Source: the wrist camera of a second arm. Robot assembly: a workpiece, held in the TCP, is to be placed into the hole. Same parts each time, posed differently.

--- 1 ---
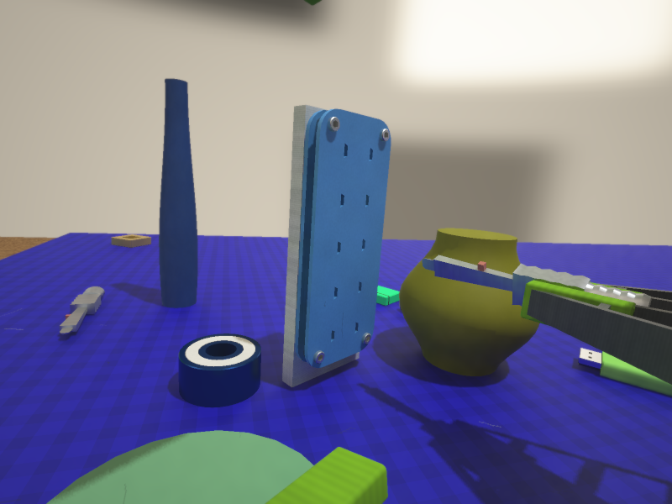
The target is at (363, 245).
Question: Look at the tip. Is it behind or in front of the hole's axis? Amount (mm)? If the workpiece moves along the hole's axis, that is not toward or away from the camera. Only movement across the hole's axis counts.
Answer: behind, 2.7 mm

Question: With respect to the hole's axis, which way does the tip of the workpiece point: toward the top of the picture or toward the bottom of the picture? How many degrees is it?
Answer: 0°

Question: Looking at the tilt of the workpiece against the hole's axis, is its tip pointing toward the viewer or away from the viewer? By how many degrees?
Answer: 0°
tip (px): (422, 262)
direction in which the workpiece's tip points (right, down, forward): [-0.71, -0.18, 0.68]

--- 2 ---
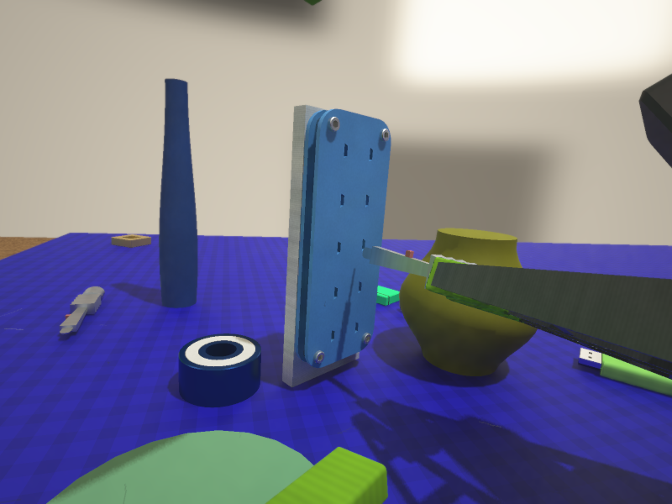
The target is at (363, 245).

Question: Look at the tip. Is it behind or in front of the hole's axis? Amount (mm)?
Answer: in front, 2.8 mm

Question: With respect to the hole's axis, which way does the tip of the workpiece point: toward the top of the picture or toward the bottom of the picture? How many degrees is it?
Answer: up, 2°

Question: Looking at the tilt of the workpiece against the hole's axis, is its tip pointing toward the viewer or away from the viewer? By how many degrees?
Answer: away, 4°
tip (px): (363, 251)
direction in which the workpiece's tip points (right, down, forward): [-0.65, -0.20, 0.74]

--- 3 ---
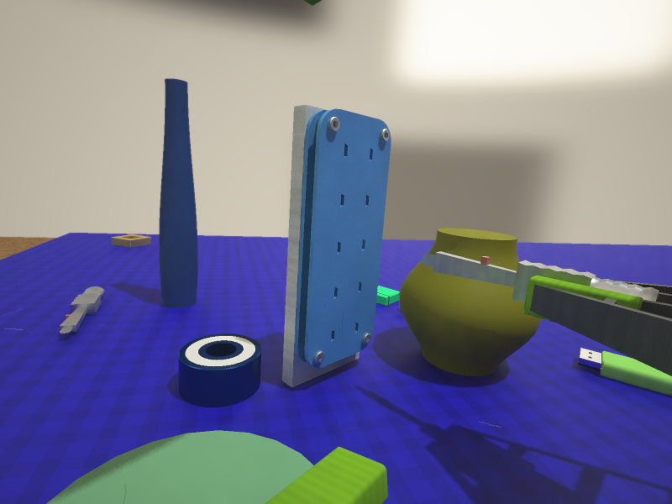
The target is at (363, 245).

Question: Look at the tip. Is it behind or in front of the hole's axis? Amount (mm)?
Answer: 0.0 mm

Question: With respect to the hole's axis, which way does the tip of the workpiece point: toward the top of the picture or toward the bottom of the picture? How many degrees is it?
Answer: 0°

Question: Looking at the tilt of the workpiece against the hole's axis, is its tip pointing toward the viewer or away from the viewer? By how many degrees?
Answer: 0°
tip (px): (422, 258)
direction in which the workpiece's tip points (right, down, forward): [-0.71, -0.18, 0.68]

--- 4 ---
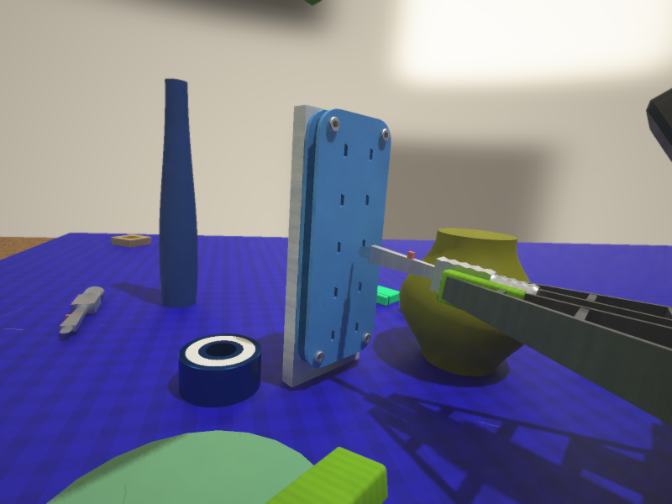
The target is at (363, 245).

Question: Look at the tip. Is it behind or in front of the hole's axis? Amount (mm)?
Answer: in front, 4.5 mm

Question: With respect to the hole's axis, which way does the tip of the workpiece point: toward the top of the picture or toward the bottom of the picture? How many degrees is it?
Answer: up, 3°

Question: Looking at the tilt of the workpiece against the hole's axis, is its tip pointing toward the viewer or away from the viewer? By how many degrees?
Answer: toward, 7°
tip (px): (359, 250)
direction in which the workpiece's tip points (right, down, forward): [-0.77, -0.24, 0.59]

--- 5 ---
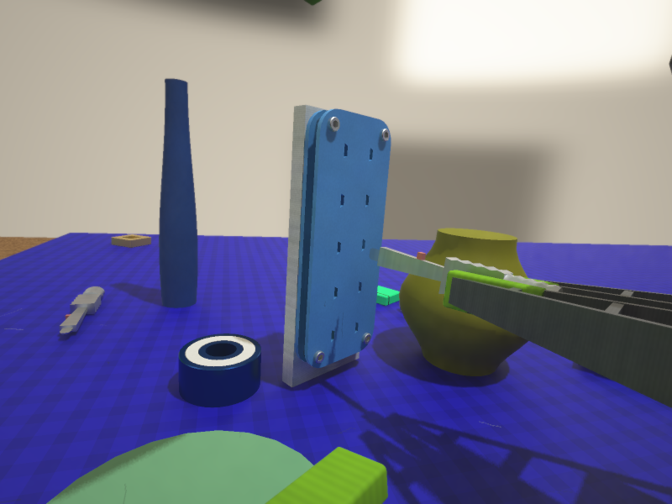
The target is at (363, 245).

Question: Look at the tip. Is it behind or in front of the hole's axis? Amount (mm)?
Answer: in front, 7.8 mm

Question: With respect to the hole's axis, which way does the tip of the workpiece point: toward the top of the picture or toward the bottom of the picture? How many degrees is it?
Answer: up, 2°

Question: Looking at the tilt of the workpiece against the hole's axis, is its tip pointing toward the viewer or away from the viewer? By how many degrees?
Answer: away, 3°
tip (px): (370, 253)
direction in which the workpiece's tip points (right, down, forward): [-0.66, -0.21, 0.72]

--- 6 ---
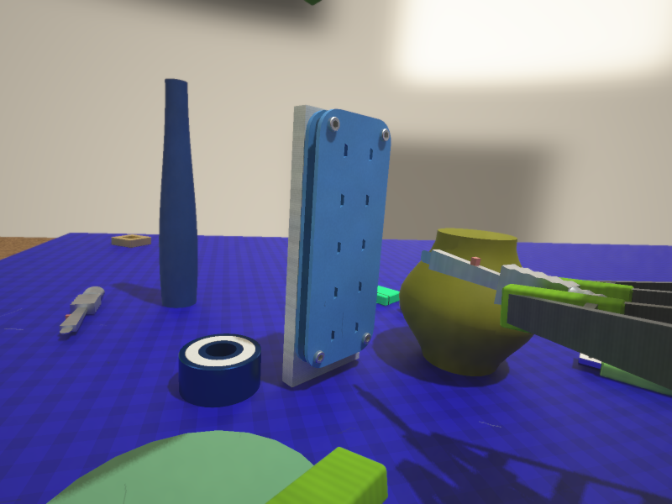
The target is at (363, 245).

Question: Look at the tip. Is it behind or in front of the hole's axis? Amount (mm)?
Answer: behind, 0.1 mm

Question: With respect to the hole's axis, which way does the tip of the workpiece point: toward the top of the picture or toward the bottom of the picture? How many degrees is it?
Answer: up, 5°

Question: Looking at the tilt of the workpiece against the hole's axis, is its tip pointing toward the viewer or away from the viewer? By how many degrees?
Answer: away, 12°
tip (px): (421, 255)
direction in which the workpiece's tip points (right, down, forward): [-0.53, -0.24, 0.81]

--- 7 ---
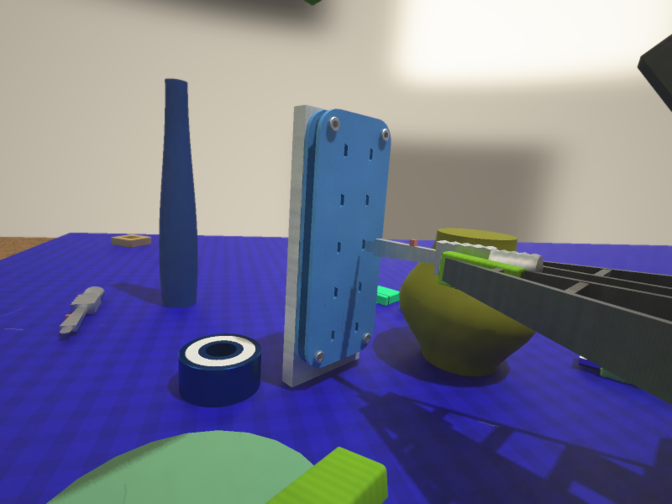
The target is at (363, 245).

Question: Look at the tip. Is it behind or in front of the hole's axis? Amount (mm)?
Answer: in front, 1.4 mm

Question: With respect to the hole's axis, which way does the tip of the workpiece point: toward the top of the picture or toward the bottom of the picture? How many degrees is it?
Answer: down, 3°

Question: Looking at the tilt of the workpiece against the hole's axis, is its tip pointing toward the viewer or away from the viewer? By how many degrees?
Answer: away, 1°
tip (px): (365, 245)
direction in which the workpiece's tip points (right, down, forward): [-0.71, -0.13, 0.69]

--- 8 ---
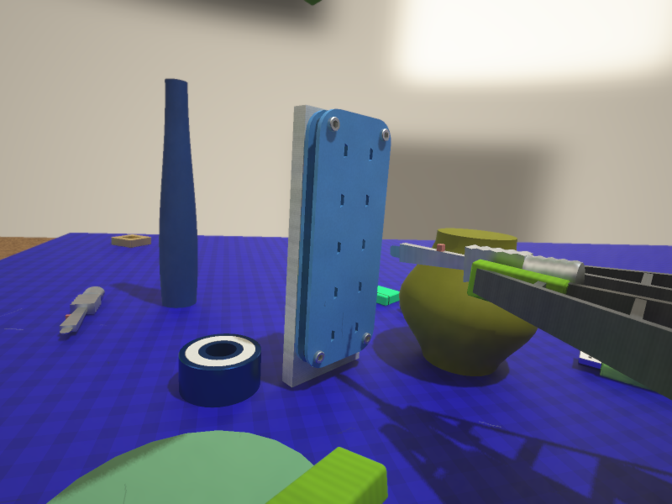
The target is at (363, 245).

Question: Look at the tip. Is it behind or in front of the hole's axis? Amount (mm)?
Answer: behind, 1.1 mm

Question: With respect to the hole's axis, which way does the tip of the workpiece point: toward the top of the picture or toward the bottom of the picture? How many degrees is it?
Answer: down, 3°

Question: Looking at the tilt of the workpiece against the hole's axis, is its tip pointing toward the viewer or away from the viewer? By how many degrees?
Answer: away, 5°
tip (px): (390, 250)
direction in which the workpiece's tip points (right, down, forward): [-0.65, -0.13, 0.75]
